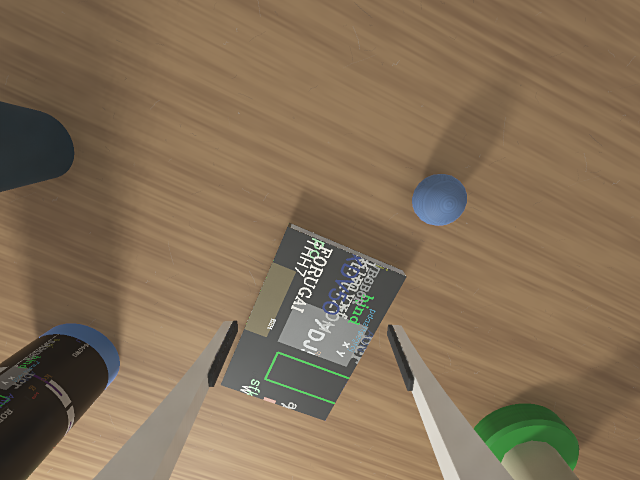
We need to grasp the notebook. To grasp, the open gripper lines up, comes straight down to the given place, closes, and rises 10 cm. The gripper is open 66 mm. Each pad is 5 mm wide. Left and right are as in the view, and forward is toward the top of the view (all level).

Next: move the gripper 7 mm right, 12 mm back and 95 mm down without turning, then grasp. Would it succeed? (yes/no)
no

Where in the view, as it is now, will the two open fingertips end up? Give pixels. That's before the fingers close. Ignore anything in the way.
(279, 268) and (367, 270)
